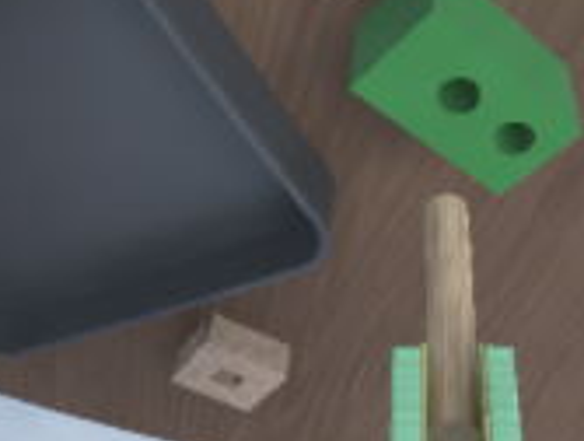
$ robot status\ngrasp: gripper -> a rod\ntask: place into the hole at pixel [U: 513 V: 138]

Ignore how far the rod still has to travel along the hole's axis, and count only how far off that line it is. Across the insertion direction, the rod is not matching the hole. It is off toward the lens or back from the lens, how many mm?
Back from the lens, 2.6 mm.

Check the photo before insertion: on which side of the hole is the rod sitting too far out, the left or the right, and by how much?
The left, 15.7 mm
